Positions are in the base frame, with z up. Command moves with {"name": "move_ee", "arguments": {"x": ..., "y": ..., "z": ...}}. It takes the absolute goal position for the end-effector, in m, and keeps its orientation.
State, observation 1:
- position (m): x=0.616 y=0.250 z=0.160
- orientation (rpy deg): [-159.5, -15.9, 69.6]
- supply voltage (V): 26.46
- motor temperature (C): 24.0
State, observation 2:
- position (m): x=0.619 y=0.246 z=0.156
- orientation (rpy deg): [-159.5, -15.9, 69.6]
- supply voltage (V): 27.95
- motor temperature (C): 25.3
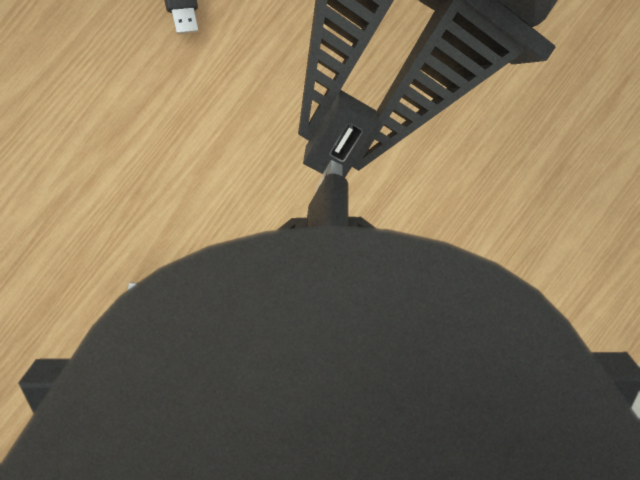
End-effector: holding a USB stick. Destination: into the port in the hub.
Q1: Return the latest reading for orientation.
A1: [-159.5, -15.9, 69.6]
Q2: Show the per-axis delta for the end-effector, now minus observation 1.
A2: x=0.003 y=-0.004 z=-0.004
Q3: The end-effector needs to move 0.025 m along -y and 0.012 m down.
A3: {"name": "move_ee", "arguments": {"x": 0.619, "y": 0.221, "z": 0.144}}
